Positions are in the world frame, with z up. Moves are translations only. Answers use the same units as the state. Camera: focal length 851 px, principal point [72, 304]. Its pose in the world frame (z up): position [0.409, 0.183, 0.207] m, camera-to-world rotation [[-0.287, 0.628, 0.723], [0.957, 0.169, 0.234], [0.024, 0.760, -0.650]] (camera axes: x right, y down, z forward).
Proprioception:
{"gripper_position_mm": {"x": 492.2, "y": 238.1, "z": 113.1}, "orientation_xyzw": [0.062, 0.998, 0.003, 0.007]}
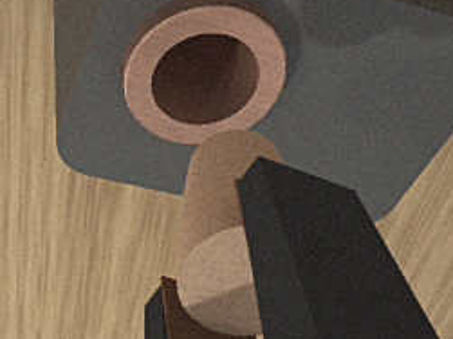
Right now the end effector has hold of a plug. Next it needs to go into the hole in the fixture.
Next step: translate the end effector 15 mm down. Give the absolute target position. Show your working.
Now at {"x": 492.2, "y": 238.1, "z": 113.1}
Move by {"x": 0.0, "y": 0.0, "z": -15.0}
x: 492.2 + 0.0 = 492.2
y: 238.1 + 0.0 = 238.1
z: 113.1 - 15.0 = 98.1
=> {"x": 492.2, "y": 238.1, "z": 98.1}

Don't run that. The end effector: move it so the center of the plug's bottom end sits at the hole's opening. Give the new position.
{"x": 492.6, "y": 236.2, "z": 86.5}
